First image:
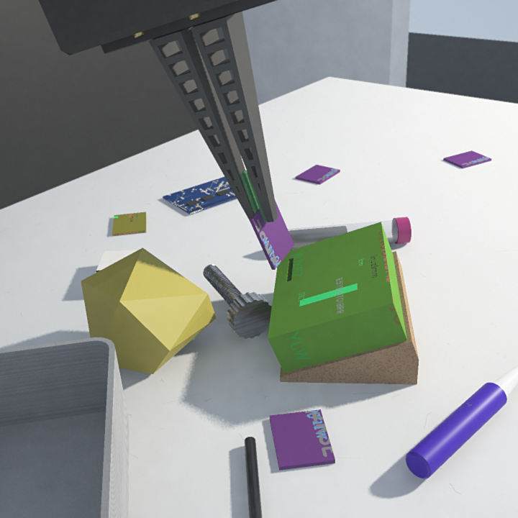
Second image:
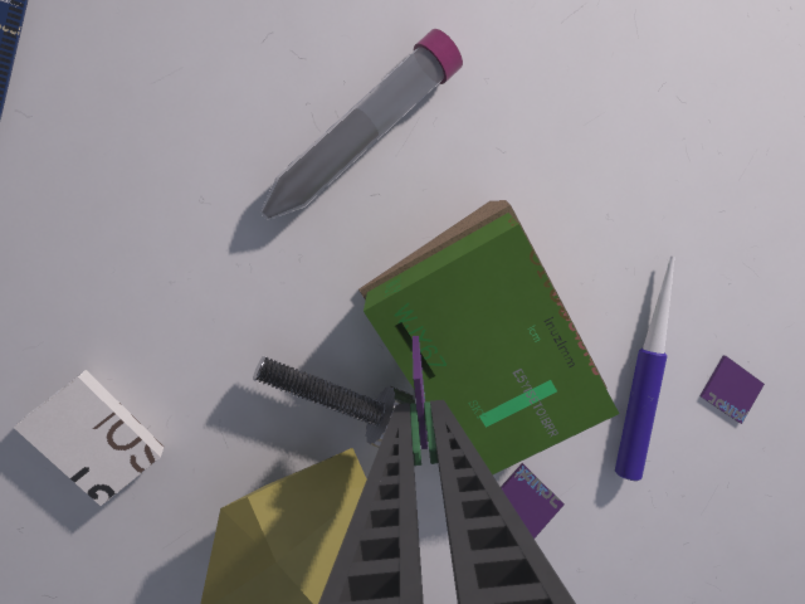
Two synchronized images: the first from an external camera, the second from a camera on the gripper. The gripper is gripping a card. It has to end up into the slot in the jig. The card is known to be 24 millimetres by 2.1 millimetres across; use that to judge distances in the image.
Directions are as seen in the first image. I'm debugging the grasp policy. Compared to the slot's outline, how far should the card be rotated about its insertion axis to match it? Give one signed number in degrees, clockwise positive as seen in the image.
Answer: -25°

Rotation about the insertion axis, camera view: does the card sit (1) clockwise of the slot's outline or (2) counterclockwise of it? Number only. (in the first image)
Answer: 1

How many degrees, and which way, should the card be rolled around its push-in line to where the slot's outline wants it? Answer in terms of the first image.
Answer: 25° counterclockwise.

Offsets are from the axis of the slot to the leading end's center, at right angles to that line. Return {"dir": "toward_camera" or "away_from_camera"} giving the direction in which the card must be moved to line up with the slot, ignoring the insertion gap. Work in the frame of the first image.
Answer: {"dir": "away_from_camera"}

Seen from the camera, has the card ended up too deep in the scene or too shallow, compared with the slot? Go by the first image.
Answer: Too shallow

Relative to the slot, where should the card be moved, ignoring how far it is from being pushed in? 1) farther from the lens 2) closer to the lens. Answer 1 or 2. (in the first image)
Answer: 1
